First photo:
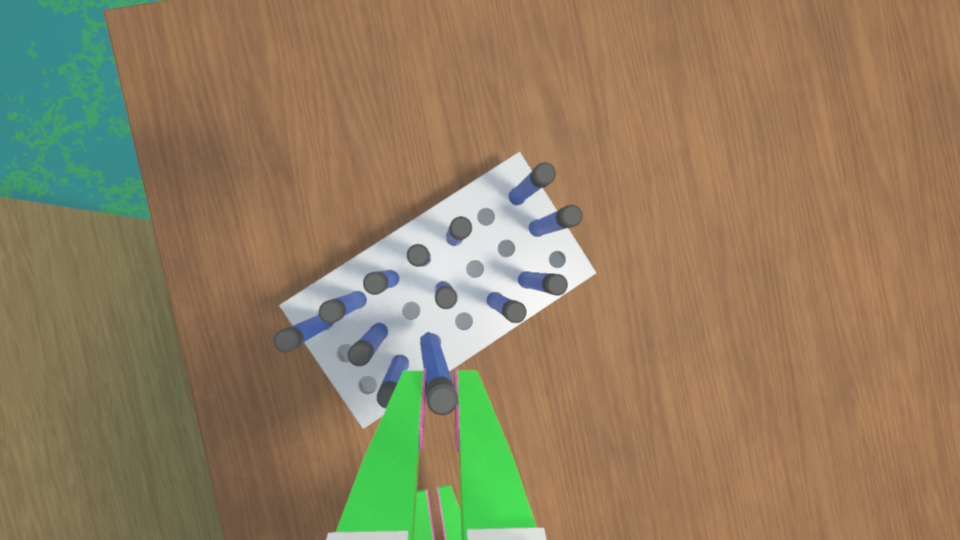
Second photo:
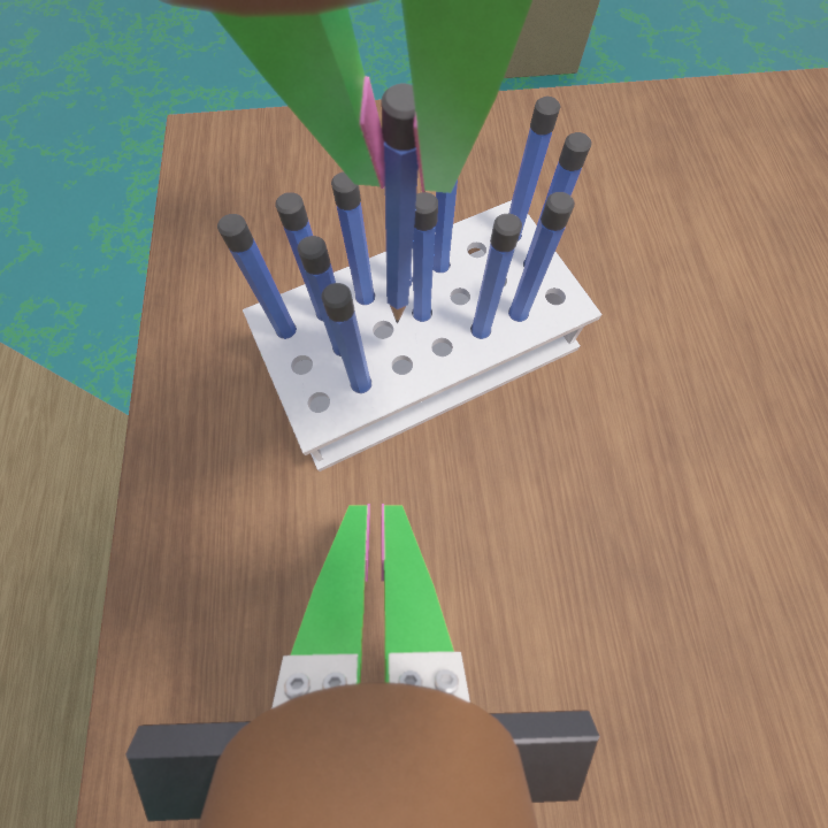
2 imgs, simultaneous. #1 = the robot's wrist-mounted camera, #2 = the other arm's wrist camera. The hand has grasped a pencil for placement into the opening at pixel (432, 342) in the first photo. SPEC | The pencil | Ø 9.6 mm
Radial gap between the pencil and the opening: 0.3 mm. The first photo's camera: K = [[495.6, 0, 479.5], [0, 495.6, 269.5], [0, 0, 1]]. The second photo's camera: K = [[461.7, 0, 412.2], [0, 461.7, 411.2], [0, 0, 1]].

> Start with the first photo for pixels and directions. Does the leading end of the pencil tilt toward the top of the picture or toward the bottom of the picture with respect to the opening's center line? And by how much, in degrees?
3.6° up
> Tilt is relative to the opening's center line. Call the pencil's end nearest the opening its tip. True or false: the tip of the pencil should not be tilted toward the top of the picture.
True
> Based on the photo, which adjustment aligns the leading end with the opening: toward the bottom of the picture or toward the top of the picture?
Down
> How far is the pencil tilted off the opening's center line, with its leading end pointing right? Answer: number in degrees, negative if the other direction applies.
-3.5
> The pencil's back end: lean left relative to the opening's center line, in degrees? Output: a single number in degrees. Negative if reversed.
-3.5
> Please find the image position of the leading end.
(427, 332)
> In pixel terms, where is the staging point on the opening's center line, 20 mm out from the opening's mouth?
(432, 348)
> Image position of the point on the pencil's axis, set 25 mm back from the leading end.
(429, 343)
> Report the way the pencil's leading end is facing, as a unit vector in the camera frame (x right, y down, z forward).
[-0.15, -0.07, 0.99]
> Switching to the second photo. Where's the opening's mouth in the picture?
(402, 365)
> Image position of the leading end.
(397, 322)
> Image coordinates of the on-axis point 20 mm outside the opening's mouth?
(400, 344)
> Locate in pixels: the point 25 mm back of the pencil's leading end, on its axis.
(398, 291)
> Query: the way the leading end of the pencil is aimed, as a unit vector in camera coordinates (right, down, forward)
[-0.05, 0.28, 0.96]
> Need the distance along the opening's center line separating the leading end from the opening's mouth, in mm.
23.6
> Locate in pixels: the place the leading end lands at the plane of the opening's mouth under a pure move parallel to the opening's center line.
(399, 348)
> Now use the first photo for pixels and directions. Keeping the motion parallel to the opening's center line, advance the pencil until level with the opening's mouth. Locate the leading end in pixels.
(427, 327)
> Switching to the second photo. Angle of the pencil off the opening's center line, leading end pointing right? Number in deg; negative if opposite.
-2.8
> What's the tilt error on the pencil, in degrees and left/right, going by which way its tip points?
2.8° left
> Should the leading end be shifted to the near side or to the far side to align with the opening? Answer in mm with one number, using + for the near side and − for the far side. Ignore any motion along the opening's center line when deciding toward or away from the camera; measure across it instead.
+8.8
